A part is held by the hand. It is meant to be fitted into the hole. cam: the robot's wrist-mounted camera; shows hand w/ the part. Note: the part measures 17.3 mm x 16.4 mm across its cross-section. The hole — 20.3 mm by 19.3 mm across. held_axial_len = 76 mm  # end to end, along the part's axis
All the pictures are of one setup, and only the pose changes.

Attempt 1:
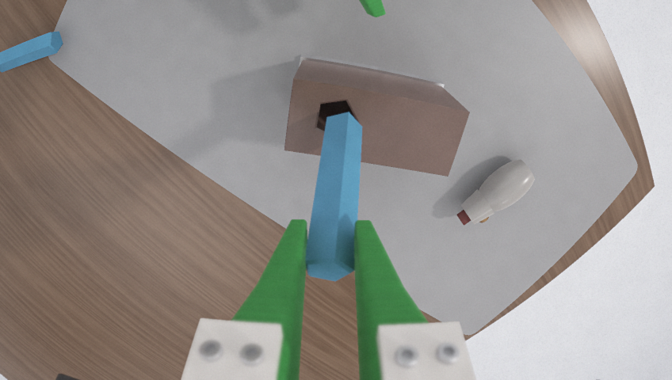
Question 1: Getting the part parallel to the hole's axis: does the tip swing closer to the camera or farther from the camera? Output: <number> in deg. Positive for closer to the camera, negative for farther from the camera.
-19
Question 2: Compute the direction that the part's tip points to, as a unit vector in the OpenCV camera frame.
[0.08, -0.77, 0.63]

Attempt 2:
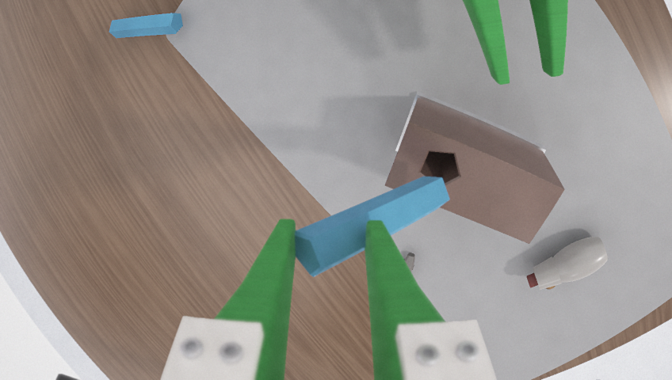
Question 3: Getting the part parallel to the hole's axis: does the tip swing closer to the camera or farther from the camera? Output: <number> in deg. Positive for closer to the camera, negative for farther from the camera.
5
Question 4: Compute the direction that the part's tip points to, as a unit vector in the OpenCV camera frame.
[0.75, -0.28, 0.60]

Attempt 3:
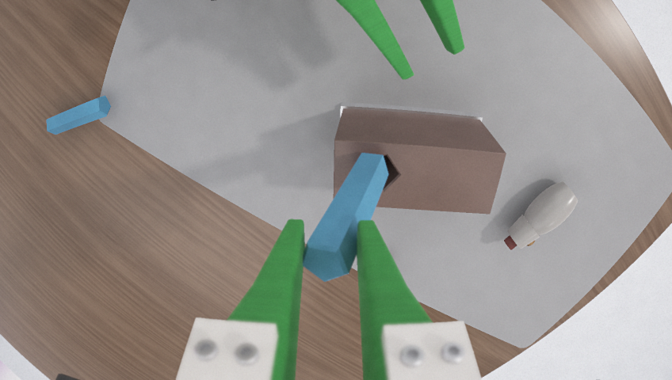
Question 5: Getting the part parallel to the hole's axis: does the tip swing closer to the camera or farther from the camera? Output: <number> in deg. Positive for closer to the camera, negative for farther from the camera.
1
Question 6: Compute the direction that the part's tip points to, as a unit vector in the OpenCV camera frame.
[0.30, -0.48, 0.83]

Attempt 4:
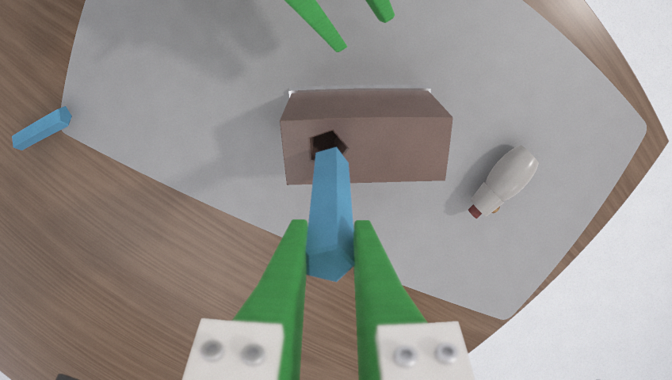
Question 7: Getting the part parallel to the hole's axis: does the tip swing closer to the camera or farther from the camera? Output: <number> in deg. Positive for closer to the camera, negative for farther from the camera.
0
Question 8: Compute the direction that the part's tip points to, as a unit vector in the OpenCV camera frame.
[0.00, -0.52, 0.86]

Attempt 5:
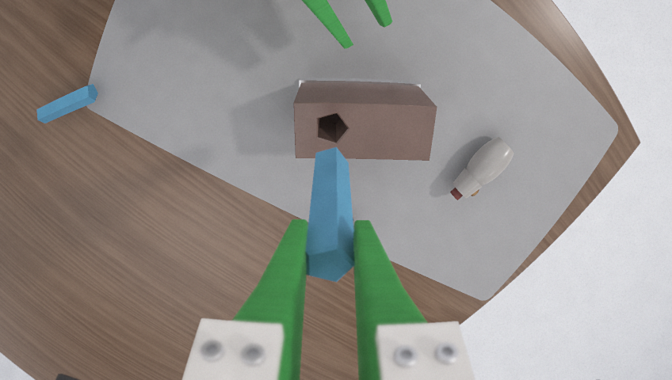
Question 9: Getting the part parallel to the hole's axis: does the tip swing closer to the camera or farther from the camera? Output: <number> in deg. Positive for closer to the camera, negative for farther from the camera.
0
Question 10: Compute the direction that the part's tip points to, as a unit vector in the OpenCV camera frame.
[0.00, -0.52, 0.86]

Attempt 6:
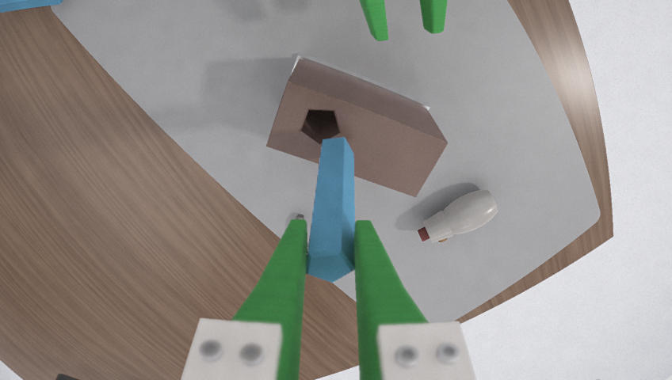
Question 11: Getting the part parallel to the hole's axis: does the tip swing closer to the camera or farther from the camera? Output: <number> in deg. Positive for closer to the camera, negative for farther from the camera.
-4
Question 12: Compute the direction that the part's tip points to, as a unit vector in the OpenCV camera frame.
[0.03, -0.60, 0.80]

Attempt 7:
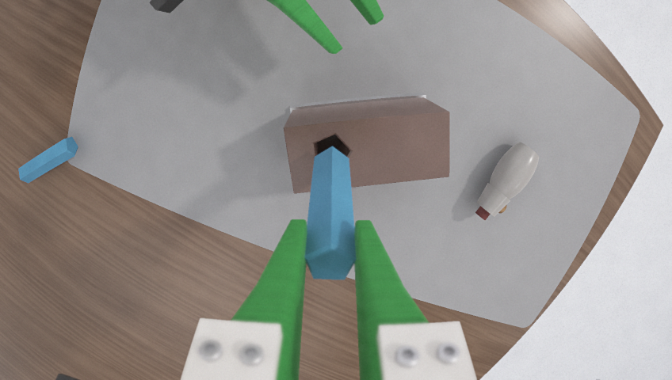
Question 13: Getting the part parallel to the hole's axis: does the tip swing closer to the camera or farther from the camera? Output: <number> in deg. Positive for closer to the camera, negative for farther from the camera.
-8
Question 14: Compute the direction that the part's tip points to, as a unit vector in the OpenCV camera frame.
[0.00, -0.52, 0.86]

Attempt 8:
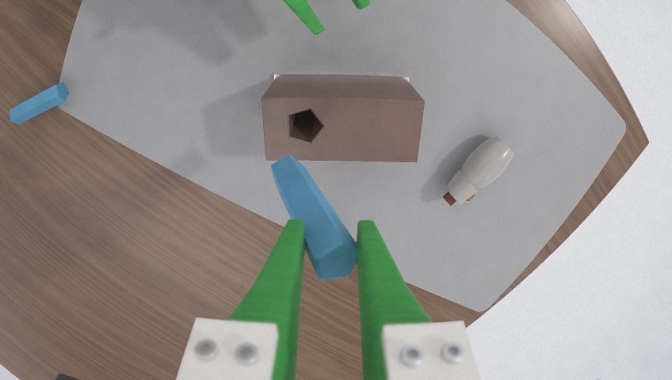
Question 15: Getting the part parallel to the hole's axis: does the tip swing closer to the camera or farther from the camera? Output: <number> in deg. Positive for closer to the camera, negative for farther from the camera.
8
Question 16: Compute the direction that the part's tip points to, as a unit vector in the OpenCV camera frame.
[-0.34, -0.45, 0.83]
